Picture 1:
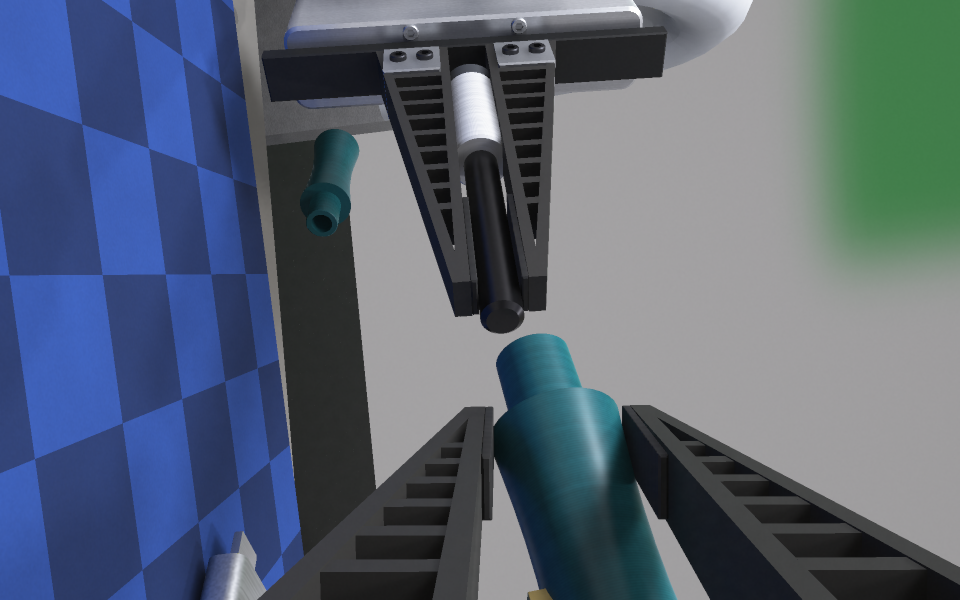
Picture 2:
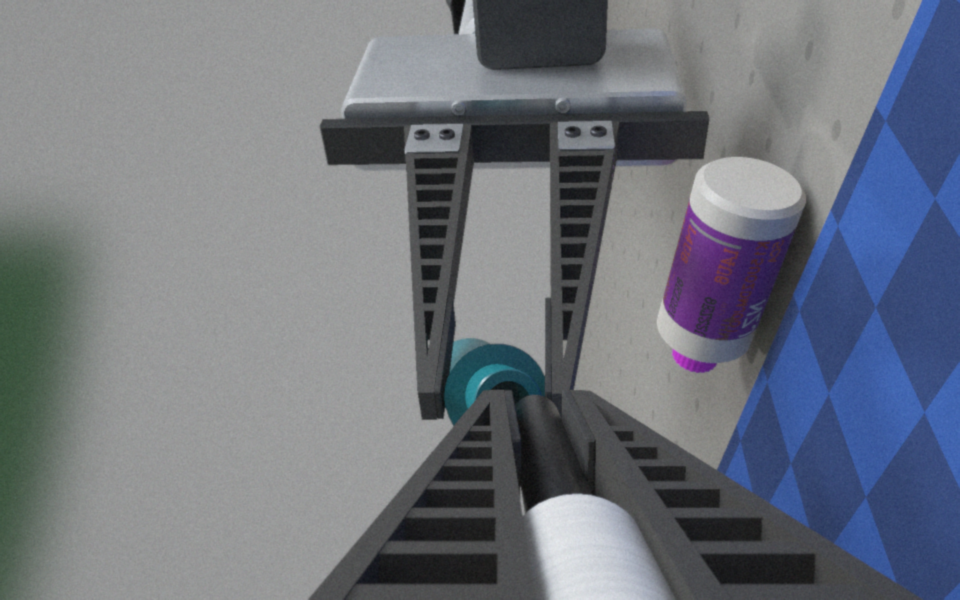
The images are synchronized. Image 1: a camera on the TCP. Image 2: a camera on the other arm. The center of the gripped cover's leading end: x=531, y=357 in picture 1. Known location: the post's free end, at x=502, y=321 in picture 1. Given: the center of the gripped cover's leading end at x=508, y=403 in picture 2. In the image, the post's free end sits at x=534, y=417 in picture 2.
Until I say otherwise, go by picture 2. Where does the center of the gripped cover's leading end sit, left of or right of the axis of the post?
left

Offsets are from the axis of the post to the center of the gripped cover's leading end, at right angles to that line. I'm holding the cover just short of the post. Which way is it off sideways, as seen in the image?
Left.

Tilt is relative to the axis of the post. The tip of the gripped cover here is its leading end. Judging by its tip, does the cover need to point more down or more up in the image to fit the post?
down

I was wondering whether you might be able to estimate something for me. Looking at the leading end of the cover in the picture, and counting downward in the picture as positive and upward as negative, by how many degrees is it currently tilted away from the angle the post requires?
-7°

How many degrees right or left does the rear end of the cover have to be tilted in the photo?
7° right.

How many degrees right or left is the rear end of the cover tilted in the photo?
7° left.
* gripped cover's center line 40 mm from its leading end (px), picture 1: x=594, y=556
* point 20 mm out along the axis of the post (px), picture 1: x=513, y=394
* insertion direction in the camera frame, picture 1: [-0.07, -0.63, 0.77]
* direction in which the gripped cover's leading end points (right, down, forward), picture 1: [-0.19, -0.71, 0.68]
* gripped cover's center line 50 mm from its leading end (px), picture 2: x=479, y=383
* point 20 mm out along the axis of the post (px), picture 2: x=528, y=393
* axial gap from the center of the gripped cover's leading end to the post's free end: 10.9 mm
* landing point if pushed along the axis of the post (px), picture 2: x=510, y=417
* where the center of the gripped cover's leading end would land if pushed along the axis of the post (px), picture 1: x=525, y=319
